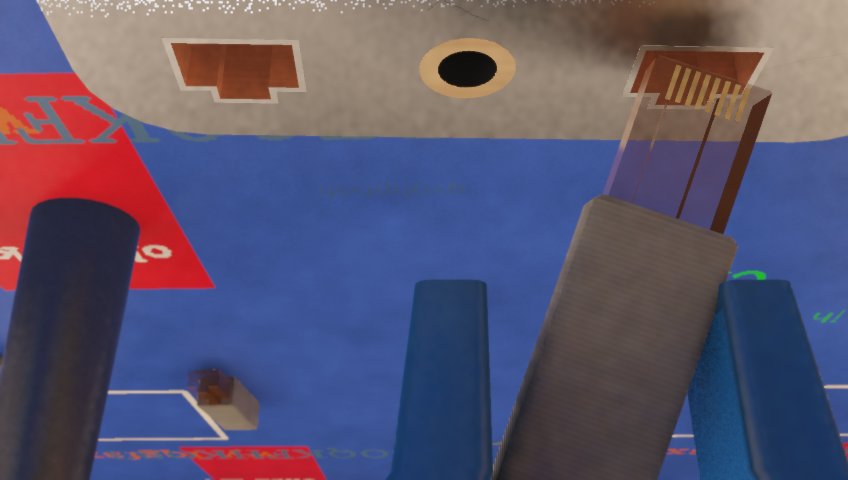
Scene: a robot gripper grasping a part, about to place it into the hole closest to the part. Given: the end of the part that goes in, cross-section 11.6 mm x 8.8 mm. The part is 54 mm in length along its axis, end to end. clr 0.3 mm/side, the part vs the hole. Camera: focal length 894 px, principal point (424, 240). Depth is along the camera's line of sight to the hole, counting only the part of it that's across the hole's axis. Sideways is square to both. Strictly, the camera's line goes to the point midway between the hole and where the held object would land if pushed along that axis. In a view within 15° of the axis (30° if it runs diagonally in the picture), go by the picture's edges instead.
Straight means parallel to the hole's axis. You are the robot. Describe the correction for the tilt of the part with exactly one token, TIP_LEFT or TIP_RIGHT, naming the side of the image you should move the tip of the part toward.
TIP_LEFT

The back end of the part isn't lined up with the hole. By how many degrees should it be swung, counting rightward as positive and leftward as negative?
+27°

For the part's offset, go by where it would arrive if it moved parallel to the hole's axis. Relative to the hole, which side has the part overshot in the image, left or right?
Right

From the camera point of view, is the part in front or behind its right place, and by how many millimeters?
In front, 3 mm

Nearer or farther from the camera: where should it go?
farther

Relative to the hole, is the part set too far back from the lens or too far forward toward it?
Too far forward toward the lens, 3 mm.

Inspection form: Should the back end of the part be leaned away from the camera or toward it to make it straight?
The back end should be leaned 18° toward the camera.

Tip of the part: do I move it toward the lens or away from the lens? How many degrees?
Away from the lens, 18°

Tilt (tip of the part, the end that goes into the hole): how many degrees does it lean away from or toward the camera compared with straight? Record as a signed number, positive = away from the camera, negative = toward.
-18°
